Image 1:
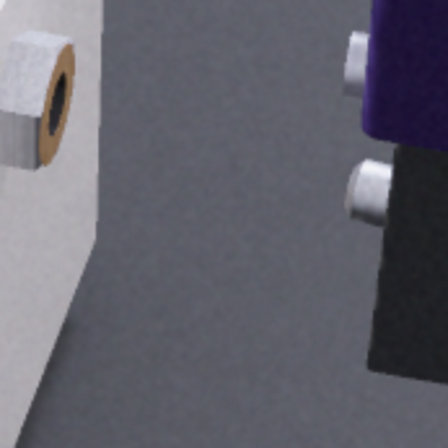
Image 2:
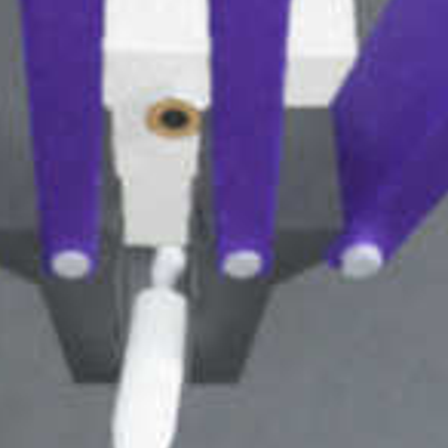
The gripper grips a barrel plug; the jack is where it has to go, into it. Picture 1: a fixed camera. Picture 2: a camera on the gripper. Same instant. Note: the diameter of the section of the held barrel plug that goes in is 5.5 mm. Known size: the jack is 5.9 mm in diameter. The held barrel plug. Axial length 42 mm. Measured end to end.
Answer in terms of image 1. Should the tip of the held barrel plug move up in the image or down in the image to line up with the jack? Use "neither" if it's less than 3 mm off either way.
neither

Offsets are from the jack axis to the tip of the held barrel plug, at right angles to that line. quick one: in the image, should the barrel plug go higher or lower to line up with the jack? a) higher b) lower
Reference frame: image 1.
a

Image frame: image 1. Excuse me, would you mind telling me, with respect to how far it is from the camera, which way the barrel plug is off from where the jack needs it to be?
Too far from the camera

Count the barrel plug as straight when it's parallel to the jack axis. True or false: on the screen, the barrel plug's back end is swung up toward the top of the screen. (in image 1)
False

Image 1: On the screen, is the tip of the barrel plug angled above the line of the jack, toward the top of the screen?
Yes

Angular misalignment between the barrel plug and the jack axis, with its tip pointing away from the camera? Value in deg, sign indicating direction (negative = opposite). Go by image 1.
5

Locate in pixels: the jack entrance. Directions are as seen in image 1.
[57, 104]

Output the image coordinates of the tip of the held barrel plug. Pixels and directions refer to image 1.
[350, 187]

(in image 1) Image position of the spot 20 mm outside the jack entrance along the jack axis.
[276, 145]

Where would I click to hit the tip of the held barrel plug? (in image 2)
[170, 251]

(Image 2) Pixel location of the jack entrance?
[174, 119]

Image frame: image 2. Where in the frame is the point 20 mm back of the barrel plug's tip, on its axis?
[155, 350]

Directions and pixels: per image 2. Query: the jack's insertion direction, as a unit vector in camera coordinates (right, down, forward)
[0.04, -0.92, 0.40]

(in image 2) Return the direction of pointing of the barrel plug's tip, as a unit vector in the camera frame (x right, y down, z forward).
[0.14, -0.90, 0.40]

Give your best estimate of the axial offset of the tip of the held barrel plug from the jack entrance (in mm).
27

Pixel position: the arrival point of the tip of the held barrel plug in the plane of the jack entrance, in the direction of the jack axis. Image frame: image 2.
[174, 131]

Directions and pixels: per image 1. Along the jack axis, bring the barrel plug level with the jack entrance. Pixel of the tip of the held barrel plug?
[57, 131]

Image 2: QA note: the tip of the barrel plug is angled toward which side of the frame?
Right

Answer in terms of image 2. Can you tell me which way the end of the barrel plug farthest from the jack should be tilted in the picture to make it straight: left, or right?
Right
